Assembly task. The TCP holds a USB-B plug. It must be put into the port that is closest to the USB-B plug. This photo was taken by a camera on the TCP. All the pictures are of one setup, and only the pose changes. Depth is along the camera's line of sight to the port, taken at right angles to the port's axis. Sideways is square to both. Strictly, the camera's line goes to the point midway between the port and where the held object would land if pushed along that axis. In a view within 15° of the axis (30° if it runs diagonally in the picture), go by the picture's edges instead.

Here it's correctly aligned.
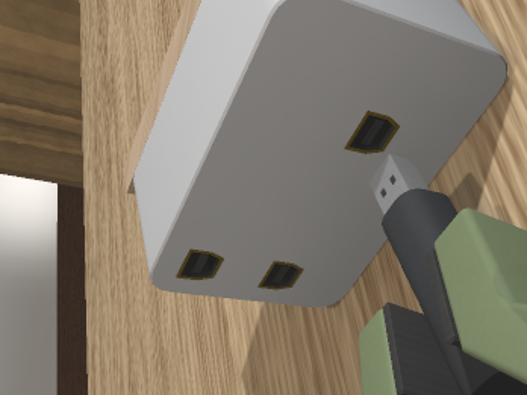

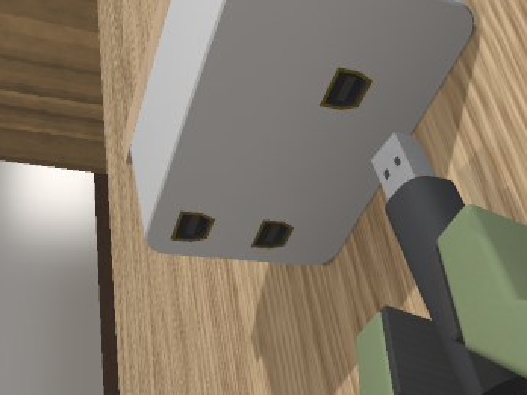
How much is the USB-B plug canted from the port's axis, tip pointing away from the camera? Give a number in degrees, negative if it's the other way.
-8
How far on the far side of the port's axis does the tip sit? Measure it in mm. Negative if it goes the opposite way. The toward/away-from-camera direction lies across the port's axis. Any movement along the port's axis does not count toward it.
-2

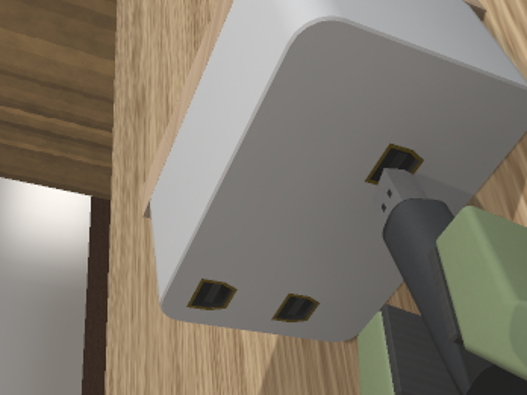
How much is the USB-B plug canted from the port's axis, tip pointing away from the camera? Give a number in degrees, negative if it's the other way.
3
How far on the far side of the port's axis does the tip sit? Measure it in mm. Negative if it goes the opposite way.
3

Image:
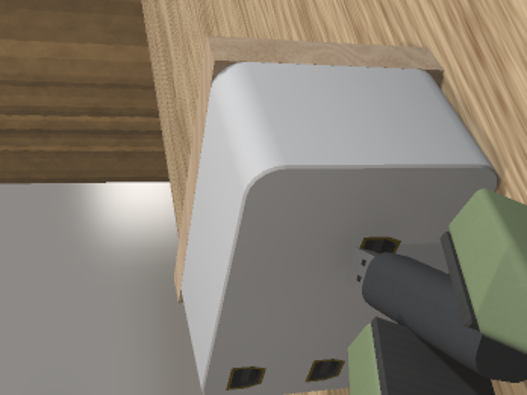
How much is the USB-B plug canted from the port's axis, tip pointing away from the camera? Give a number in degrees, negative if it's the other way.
30

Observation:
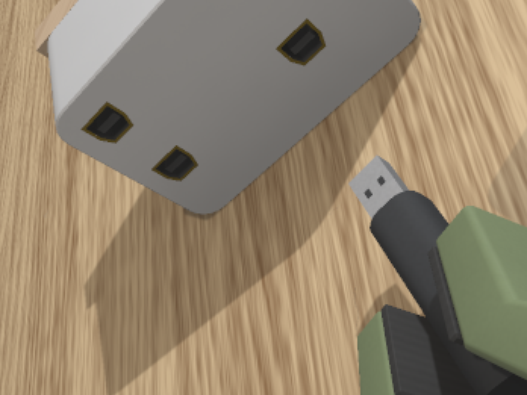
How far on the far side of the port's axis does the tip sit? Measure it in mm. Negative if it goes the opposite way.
1

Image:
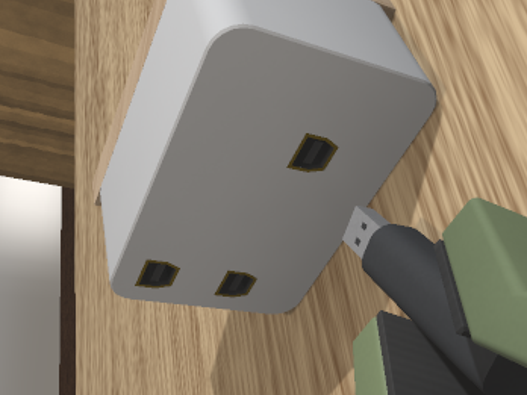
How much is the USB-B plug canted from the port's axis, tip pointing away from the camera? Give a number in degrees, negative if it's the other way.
13
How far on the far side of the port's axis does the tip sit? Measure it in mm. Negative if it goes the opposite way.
4

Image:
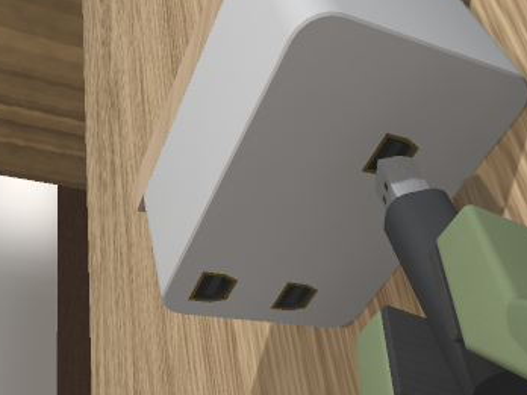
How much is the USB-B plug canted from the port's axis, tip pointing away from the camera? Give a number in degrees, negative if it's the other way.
0
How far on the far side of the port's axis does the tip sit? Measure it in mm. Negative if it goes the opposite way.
-2

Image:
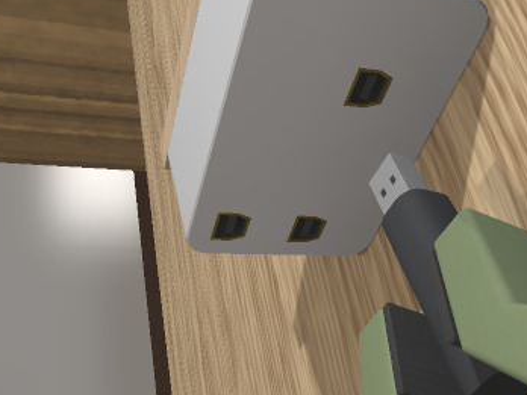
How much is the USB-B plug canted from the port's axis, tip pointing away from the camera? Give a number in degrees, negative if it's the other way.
0
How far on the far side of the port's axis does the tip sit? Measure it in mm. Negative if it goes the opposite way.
-4
